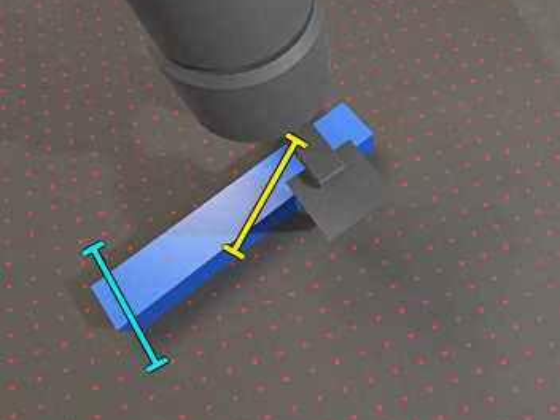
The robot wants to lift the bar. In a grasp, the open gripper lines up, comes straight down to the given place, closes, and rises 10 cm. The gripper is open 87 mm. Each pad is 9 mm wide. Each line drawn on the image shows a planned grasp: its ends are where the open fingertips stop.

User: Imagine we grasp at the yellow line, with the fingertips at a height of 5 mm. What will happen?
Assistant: A finger hits the bar on the way in.
